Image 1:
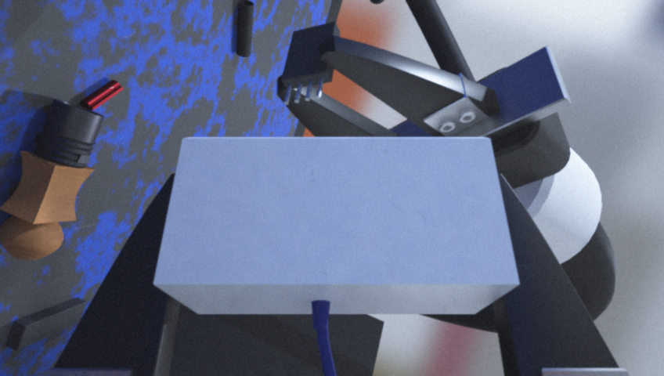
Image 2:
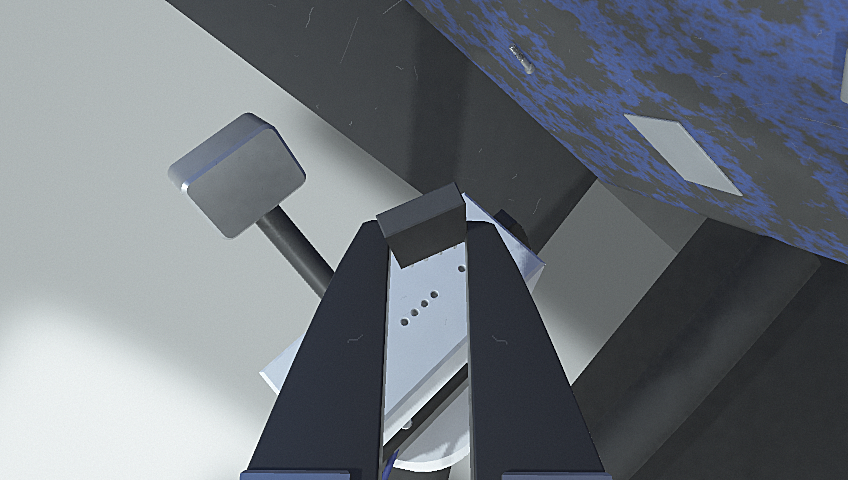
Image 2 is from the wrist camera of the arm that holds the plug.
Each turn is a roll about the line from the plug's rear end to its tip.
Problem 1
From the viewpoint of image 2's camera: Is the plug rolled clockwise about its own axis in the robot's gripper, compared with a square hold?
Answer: no
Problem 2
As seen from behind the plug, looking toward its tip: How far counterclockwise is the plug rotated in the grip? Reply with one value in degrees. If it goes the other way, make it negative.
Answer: 24
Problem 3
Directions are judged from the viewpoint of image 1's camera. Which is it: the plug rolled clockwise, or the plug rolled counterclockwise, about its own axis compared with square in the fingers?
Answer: clockwise
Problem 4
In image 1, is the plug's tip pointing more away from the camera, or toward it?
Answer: toward
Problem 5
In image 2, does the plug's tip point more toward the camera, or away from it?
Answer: away
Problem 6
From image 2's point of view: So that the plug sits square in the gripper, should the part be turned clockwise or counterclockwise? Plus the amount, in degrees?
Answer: clockwise, 24 deg
